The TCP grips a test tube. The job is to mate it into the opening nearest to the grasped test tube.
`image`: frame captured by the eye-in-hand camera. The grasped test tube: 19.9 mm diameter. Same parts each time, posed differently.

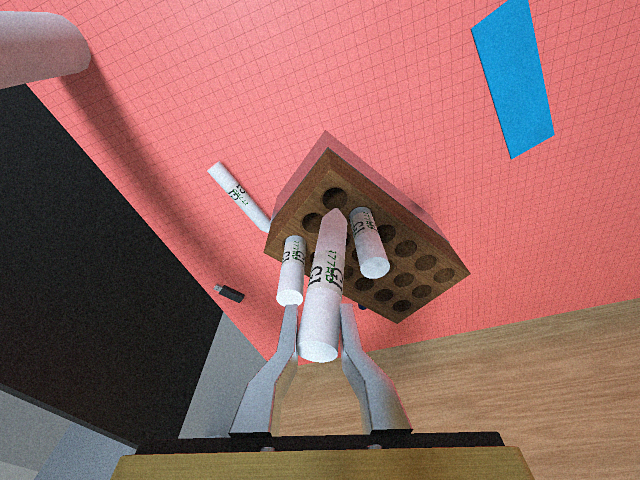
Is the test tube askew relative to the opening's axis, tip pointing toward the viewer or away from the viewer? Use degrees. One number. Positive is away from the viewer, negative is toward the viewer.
-3
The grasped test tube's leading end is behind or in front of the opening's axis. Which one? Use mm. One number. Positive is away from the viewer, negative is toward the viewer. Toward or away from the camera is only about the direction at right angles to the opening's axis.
2.9
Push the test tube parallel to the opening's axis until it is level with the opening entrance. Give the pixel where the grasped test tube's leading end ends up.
(335, 203)
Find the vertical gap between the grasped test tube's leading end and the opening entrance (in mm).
12.1 mm

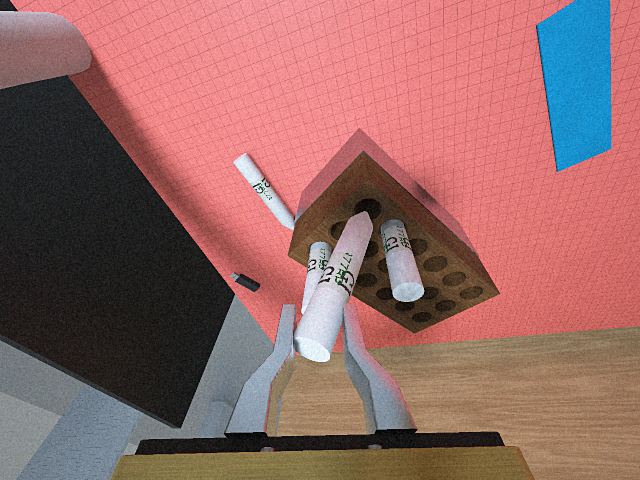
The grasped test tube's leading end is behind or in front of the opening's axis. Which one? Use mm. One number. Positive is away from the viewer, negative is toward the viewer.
0.3
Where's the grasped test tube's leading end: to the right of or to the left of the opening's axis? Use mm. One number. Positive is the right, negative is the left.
-2.6
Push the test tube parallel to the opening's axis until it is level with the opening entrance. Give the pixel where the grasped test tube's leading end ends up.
(364, 212)
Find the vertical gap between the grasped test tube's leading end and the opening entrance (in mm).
2.6 mm

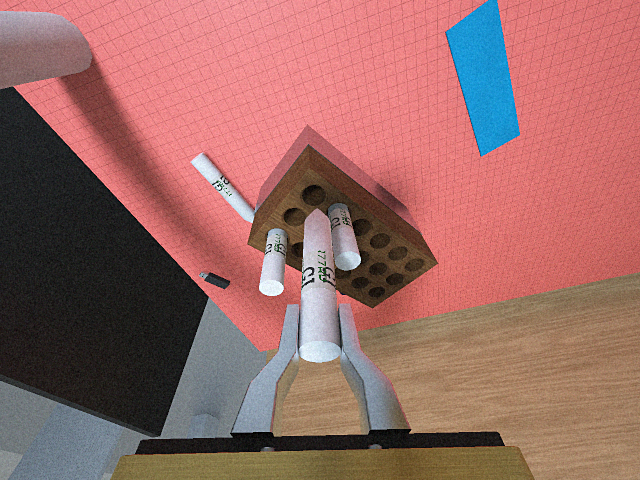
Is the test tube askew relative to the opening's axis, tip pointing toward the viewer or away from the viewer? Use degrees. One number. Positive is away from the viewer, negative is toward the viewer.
0
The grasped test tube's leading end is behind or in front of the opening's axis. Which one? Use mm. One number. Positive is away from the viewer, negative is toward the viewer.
-2.2
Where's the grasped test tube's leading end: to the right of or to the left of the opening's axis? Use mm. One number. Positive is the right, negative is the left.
1.8
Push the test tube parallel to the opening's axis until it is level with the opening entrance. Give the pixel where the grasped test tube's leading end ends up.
(315, 194)
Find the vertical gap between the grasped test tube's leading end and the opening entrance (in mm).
27.6 mm

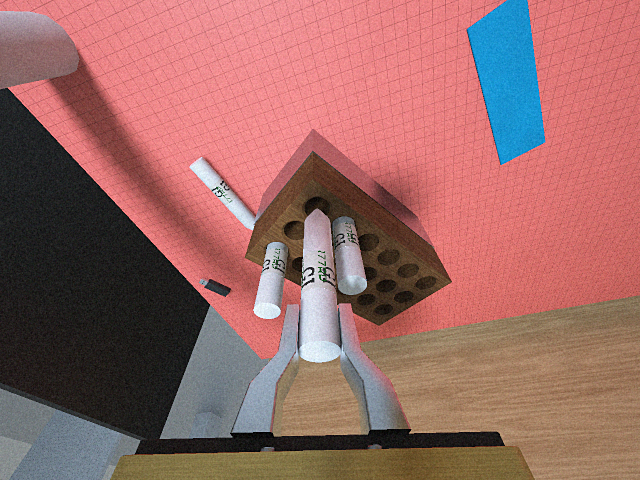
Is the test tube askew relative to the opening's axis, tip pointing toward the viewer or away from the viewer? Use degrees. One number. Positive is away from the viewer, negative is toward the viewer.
0
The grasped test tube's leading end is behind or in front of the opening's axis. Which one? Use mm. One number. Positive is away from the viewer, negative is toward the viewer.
0.0
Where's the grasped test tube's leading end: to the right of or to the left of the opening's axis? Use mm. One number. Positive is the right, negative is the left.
0.0
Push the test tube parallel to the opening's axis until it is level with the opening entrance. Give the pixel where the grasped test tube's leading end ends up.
(317, 209)
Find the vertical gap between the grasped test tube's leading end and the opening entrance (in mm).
2.3 mm

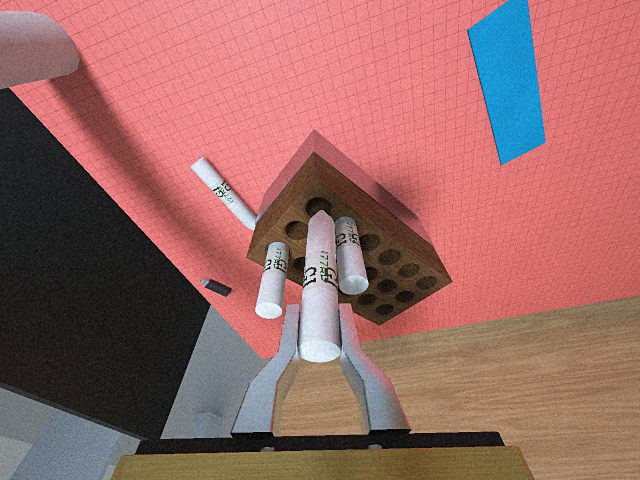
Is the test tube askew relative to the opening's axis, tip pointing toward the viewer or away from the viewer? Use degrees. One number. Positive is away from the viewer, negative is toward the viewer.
1
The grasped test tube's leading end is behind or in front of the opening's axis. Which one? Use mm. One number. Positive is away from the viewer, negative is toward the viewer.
0.6
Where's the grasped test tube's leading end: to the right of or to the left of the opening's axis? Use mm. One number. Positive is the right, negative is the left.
2.6
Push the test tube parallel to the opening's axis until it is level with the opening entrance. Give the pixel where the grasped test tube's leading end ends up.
(321, 210)
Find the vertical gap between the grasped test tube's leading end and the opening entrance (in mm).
3.0 mm

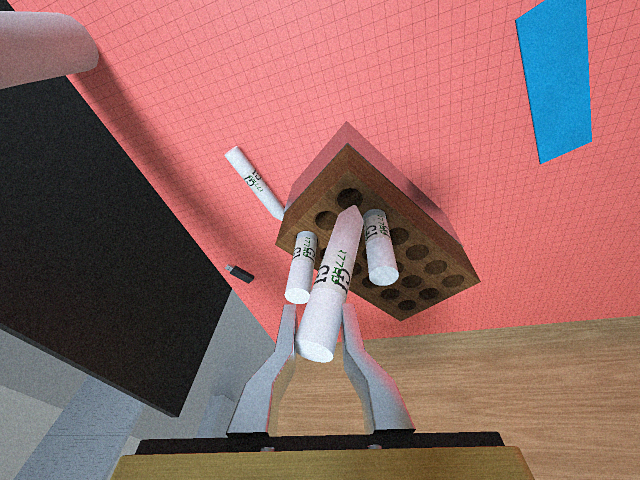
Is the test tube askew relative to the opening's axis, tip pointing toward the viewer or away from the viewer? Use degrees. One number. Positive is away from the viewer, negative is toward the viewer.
-1
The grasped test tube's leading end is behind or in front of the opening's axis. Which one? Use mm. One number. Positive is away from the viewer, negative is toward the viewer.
-1.0
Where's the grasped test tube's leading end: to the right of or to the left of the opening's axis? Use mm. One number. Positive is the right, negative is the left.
3.1
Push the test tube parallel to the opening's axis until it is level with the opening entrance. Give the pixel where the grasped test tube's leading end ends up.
(353, 199)
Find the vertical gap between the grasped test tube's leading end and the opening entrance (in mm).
12.6 mm

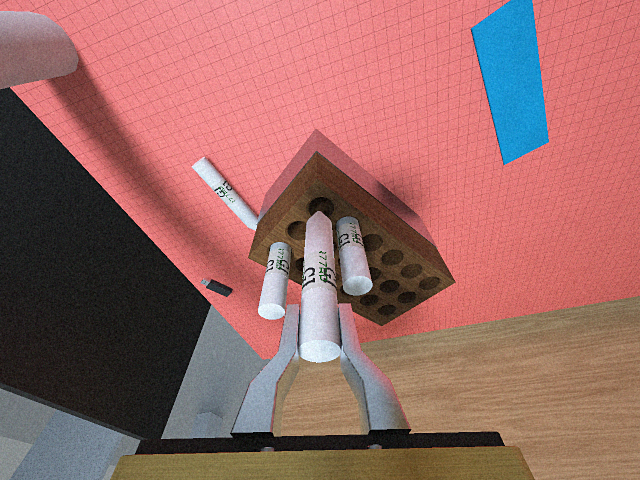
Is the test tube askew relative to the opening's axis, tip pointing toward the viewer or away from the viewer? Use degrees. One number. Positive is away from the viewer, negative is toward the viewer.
1
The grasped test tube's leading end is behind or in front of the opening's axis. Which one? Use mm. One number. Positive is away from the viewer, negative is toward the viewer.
2.6
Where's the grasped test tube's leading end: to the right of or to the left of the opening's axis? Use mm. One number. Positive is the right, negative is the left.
-1.9
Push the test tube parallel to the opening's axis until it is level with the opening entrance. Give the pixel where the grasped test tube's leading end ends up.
(319, 212)
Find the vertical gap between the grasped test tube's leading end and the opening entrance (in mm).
1.4 mm

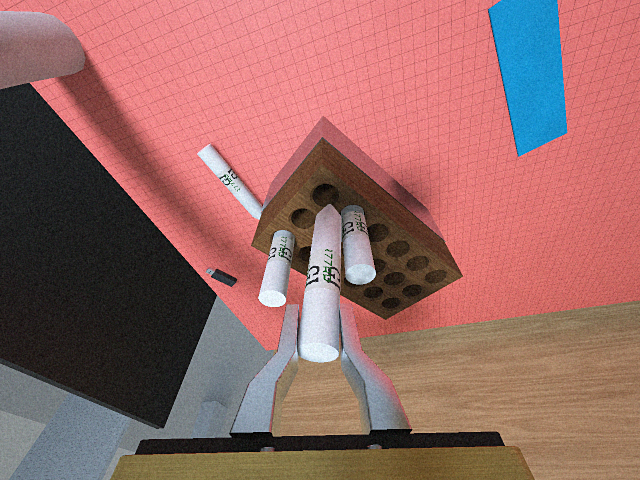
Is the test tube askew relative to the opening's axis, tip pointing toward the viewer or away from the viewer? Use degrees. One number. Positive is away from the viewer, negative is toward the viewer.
-2
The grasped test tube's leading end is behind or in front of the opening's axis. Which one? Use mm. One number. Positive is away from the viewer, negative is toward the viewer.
6.5
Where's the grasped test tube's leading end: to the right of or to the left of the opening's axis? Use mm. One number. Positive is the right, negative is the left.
3.2
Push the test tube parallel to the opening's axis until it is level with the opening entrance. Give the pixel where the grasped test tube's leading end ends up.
(329, 204)
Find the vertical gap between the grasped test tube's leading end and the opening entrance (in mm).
3.9 mm
